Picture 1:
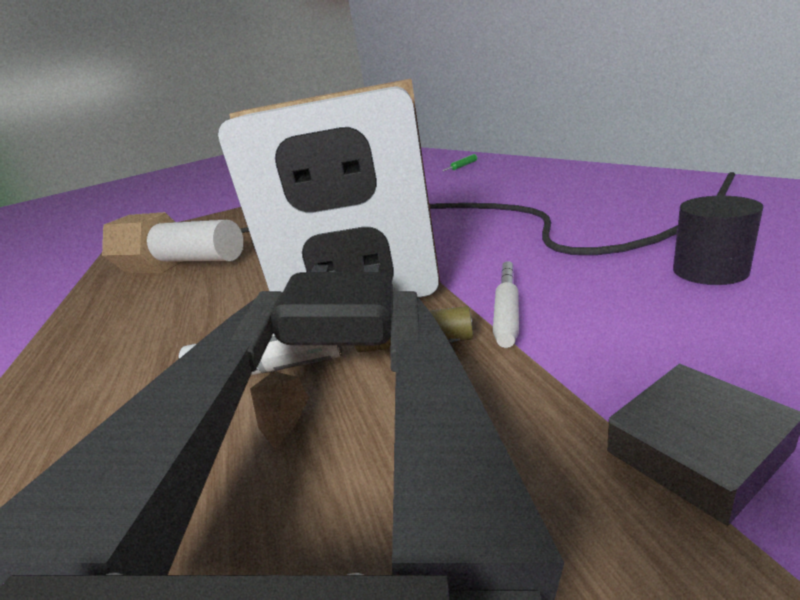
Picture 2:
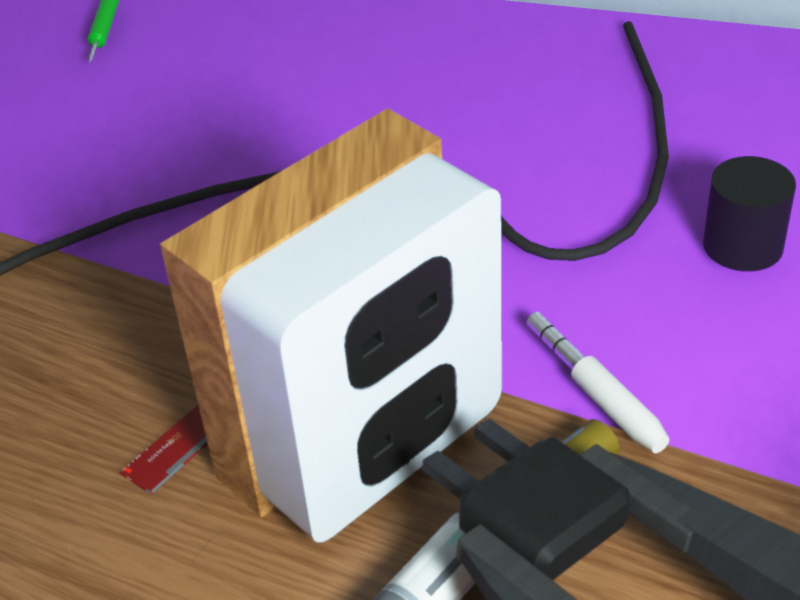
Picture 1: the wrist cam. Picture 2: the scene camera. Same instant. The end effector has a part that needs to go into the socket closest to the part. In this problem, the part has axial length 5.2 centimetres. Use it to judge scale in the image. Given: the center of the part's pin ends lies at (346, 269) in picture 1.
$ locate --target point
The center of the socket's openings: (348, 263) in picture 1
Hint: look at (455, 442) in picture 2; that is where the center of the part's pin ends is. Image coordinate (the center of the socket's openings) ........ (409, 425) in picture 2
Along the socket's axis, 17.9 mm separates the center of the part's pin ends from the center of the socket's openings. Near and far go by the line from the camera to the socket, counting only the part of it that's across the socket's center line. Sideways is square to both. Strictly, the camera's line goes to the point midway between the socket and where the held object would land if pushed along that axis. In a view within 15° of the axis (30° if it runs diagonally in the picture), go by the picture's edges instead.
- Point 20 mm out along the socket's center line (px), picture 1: (343, 281)
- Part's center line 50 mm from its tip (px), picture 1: (331, 327)
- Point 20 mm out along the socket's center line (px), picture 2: (455, 460)
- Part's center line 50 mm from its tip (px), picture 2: (584, 538)
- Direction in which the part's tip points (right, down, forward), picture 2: [-0.69, -0.47, 0.55]
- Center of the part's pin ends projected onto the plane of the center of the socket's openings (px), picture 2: (413, 411)
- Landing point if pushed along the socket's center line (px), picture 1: (350, 254)
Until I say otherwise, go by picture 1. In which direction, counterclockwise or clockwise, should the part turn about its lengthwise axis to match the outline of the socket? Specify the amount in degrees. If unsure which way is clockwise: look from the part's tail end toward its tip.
Counterclockwise, 10 degrees
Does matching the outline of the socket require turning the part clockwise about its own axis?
No
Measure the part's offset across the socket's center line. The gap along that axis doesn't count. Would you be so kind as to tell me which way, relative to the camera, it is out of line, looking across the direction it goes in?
Toward the camera
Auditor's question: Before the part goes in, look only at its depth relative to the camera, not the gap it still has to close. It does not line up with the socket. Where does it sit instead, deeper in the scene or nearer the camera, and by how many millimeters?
Nearer the camera, 5 mm
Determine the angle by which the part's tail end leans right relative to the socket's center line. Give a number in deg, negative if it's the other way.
0
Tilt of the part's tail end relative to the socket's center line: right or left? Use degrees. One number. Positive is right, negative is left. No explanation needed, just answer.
0
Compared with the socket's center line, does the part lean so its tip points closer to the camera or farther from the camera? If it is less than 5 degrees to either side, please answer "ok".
ok
